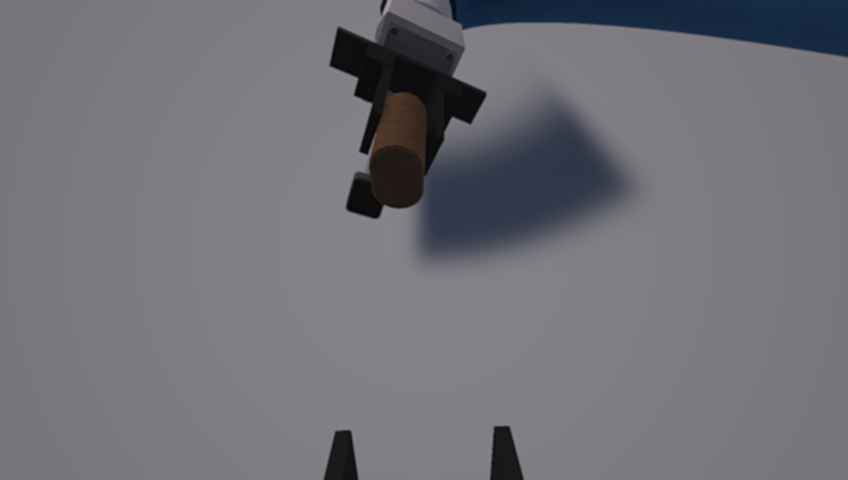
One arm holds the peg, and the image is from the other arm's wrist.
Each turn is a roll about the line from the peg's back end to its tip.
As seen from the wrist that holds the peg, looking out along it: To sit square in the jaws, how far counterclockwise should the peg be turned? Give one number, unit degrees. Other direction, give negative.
23
